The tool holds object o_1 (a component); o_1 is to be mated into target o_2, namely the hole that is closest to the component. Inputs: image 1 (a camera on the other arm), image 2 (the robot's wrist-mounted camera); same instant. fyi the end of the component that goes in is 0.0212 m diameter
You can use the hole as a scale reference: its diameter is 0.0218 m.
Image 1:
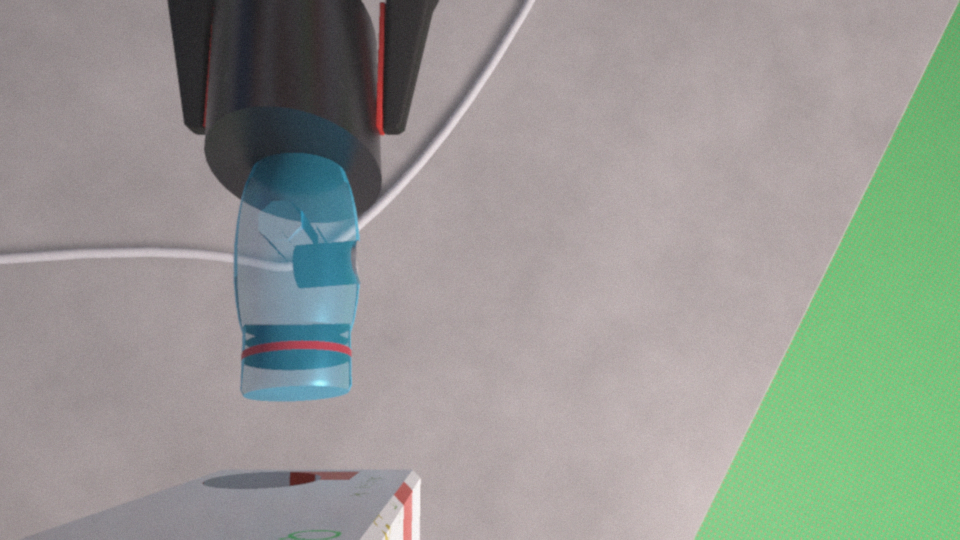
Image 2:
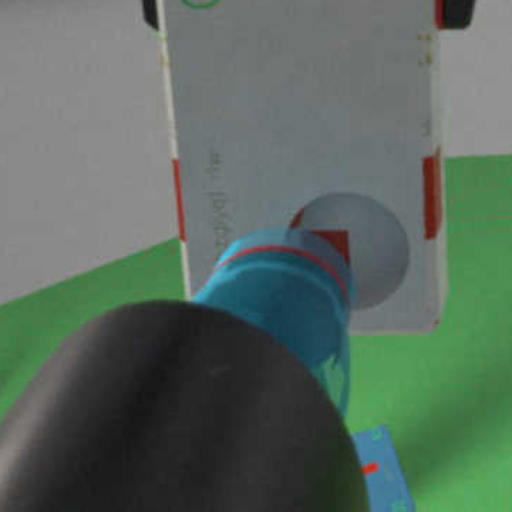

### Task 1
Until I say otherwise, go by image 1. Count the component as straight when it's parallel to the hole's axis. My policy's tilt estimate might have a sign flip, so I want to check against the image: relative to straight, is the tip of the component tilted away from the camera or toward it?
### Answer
The tip is tilted toward the camera.
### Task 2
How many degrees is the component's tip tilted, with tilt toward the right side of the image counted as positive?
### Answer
2.0°
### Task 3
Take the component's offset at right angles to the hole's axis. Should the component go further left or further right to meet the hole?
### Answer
left
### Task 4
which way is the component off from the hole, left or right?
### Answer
right
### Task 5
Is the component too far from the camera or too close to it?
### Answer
Too close to the camera, by 2.2 mm.
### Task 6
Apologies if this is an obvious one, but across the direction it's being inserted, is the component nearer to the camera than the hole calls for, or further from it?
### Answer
nearer
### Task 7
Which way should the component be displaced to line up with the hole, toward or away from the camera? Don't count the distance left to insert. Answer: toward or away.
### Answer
away
